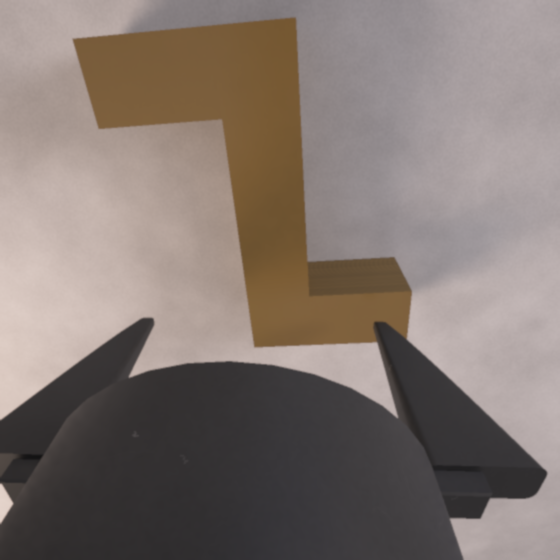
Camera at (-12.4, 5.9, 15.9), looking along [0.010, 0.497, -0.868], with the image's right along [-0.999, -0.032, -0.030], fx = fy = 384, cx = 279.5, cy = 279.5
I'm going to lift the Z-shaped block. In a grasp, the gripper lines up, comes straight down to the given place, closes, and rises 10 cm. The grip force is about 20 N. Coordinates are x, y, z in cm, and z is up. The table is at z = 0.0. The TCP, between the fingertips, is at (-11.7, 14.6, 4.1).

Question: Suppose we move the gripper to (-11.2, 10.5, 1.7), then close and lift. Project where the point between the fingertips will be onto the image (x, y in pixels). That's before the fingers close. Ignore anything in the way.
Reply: (256, 196)

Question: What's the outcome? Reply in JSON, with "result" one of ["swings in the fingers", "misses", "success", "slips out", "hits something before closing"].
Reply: {"result": "success"}

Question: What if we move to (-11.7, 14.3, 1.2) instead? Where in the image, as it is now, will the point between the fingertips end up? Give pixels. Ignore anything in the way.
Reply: (267, 277)

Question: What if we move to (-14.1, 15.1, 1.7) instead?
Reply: (320, 303)
